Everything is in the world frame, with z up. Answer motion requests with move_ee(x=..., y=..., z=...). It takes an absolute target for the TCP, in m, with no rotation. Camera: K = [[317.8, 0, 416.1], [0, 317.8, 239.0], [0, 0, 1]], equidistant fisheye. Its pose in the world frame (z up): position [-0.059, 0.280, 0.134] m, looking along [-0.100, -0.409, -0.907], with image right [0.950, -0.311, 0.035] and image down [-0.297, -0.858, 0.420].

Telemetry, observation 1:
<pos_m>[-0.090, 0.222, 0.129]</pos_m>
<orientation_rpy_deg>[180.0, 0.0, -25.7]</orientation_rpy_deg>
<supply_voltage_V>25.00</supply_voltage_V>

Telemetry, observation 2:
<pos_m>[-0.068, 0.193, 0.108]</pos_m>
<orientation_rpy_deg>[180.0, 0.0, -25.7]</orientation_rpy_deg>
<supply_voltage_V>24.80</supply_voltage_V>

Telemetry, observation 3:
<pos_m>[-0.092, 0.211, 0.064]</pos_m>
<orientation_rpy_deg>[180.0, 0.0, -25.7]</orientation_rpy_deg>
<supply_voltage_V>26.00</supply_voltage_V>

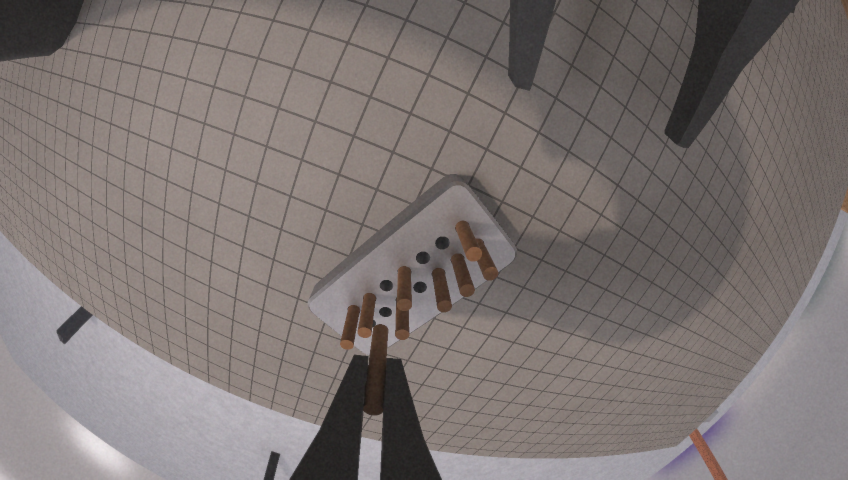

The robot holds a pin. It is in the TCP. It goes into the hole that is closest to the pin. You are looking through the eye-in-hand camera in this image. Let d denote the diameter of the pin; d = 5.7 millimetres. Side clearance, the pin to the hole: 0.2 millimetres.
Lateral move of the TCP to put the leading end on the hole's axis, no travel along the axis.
move_ee(x=-0.091, y=0.211, z=0.064)

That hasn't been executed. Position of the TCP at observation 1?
[-0.090, 0.222, 0.129]
